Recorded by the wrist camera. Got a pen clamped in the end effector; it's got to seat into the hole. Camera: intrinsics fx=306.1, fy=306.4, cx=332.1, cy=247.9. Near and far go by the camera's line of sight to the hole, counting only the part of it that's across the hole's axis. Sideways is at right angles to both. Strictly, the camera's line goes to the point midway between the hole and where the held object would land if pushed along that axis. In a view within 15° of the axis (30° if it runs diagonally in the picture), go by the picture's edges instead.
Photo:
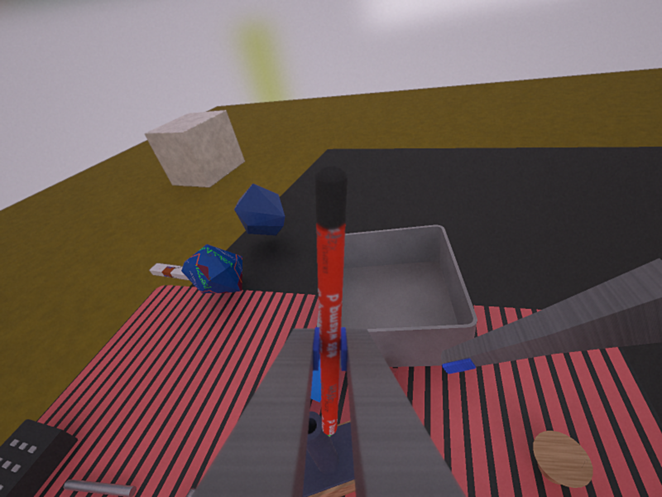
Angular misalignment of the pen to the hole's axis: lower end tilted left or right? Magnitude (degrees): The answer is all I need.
left, 10 degrees
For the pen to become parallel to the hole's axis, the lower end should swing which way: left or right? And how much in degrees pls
right, 10 degrees
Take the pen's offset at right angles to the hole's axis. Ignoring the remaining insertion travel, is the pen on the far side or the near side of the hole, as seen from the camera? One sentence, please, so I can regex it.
It is on the near side.
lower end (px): x=329, y=436
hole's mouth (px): x=309, y=425
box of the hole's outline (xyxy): [301, 417, 316, 433]
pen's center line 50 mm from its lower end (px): x=329, y=382
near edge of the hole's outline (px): x=312, y=432
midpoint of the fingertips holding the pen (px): x=330, y=336
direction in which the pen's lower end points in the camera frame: [-0.01, 0.79, 0.61]
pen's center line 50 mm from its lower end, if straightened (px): x=306, y=385
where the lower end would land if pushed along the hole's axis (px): x=329, y=436
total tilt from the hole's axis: 11 degrees
